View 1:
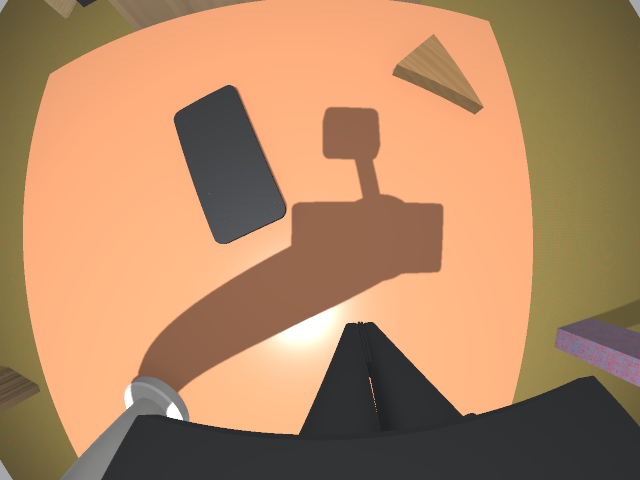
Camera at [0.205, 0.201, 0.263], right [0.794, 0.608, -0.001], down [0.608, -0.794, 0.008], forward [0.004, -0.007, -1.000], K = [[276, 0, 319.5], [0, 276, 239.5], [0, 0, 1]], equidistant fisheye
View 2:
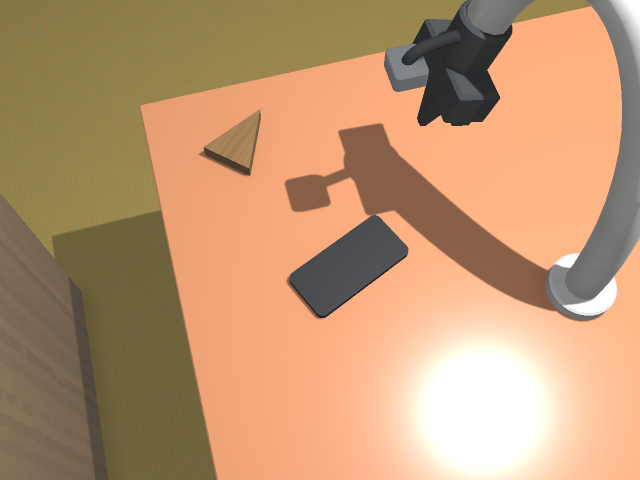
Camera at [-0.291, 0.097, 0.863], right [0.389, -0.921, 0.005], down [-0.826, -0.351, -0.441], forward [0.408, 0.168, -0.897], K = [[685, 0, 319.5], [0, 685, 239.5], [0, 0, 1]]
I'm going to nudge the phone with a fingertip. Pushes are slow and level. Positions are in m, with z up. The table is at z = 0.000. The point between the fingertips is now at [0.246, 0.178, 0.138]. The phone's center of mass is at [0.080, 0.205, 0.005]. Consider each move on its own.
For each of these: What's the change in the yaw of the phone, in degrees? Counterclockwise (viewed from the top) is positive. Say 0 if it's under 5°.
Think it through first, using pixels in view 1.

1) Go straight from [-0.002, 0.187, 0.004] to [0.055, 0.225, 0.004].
Center of mass: [224, 159]
Path: [164, 135] to [219, 131]
Looking along the push, its line passes 0.031 m left of the center of mass.
Pushing on the left turns it clockwise.
Answer: -27

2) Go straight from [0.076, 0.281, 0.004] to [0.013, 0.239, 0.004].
Center of mass: [224, 159]
Path: [268, 100] to [202, 103]
Looking along the push, its line passes 0.066 m right of the center of mass.
Pushing on the right turns it counterclockwise.
Answer: 27

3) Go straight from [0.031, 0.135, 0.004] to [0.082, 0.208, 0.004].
Center of mass: [224, 159]
Path: [155, 188] to [227, 158]
The line of the push goes through the center of mass.
That leaves almost no lever to turn it.
Answer: 0

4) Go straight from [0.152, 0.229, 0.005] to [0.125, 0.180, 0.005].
Center of mass: [224, 159]
Path: [293, 180] to [241, 205]
Looking along the push, its line passes 0.051 m left of the center of mass.
Pushing on the left turns it clockwise.
Answer: -25

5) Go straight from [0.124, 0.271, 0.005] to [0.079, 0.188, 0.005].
Center of mass: [224, 159]
Path: [298, 131] to [212, 171]
Looking along the push, its line passes 0.007 m left of the center of mass.
Pushing on the left turns it clockwise.
Answer: -25
